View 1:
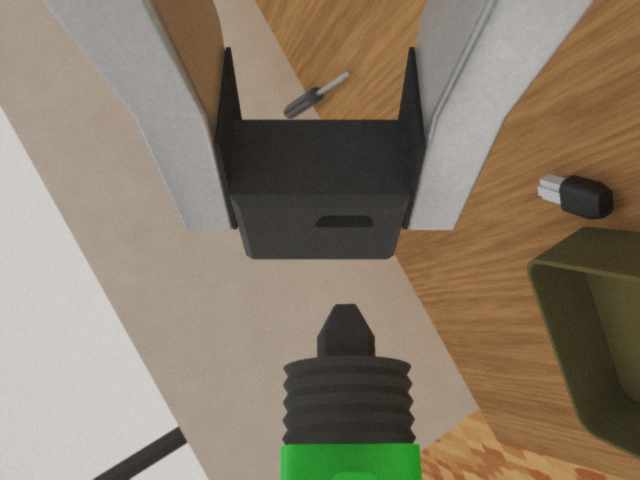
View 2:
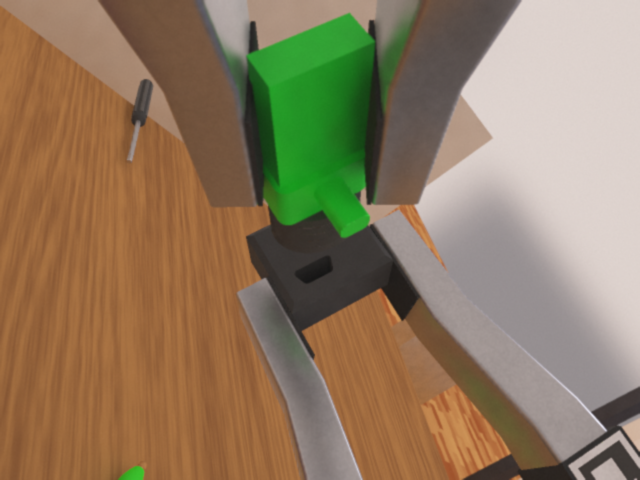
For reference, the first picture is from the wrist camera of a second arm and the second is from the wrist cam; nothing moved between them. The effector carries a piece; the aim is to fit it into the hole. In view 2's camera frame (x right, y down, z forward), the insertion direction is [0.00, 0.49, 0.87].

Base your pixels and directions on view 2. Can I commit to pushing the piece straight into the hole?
Yes. It's lined up and straight, so push it straight in.
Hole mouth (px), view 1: [345, 221]
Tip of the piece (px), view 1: [345, 305]
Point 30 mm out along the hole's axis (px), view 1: [348, 404]
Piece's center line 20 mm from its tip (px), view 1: [348, 437]
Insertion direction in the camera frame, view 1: [0.00, -0.91, 0.42]
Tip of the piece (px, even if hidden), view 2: [315, 240]
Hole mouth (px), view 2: [315, 270]
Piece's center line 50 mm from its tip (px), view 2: [311, 82]
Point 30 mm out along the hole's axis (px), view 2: [314, 204]
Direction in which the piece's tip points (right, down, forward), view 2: [0.01, 0.49, 0.87]
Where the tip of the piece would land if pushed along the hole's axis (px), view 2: [316, 269]
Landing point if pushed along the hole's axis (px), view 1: [343, 221]
